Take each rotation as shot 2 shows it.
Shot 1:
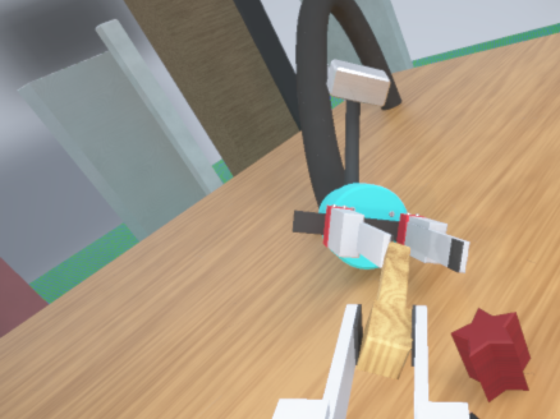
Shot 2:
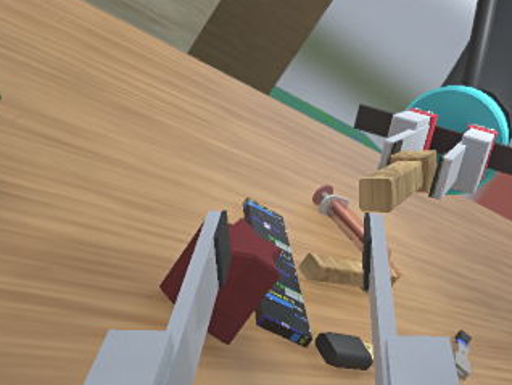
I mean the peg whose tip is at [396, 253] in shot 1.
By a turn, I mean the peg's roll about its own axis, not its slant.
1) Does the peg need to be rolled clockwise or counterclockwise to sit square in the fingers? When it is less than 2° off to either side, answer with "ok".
clockwise
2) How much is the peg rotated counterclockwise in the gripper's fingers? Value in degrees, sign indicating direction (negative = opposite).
17.2
